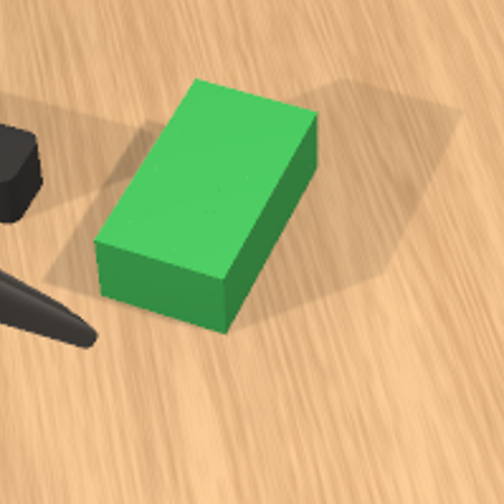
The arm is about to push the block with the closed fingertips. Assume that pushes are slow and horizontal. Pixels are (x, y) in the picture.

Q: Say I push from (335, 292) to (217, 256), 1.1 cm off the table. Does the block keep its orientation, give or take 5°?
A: No
